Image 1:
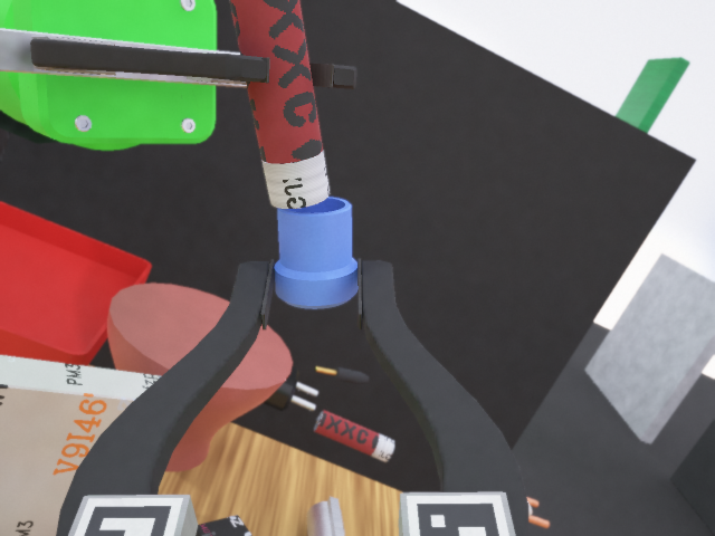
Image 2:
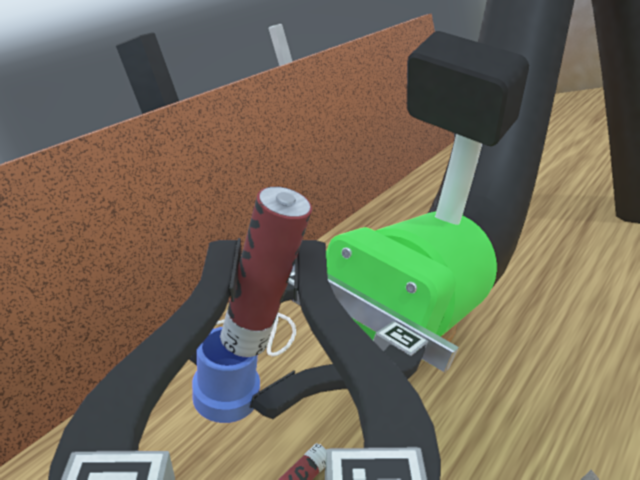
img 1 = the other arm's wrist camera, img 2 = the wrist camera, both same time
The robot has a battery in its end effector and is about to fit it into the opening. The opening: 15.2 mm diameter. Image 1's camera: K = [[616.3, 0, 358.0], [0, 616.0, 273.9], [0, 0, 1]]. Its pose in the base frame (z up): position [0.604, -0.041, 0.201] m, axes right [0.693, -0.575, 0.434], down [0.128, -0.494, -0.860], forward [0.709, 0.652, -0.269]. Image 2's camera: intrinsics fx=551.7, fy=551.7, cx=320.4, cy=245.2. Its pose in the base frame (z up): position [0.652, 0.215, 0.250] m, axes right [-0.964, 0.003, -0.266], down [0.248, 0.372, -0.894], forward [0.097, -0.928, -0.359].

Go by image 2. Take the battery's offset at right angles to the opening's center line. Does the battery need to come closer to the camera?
Yes.
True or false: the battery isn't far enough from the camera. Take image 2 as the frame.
False
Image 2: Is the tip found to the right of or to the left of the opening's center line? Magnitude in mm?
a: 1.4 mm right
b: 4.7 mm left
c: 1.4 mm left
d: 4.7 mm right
d
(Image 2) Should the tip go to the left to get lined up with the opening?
yes
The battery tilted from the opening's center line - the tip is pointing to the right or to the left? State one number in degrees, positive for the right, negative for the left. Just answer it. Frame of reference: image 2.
-9
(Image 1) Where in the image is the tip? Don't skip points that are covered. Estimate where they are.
(300, 198)
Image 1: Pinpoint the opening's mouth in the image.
(314, 204)
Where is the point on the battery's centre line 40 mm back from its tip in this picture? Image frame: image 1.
(268, 19)
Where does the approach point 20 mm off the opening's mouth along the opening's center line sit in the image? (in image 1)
(312, 121)
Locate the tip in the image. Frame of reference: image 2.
(244, 339)
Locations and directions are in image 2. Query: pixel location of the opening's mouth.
(227, 346)
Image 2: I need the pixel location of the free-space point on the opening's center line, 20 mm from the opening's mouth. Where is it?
(229, 296)
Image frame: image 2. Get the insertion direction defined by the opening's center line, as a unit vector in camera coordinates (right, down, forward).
[-0.12, 0.81, 0.57]
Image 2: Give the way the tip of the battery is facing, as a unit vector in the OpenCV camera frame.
[-0.28, 0.79, 0.55]
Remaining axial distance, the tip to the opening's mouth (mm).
2.4 mm
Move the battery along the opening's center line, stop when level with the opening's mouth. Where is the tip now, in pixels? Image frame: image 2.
(243, 345)
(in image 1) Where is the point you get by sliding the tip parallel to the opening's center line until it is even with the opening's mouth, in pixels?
(300, 208)
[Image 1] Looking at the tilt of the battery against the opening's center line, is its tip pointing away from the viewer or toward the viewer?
away
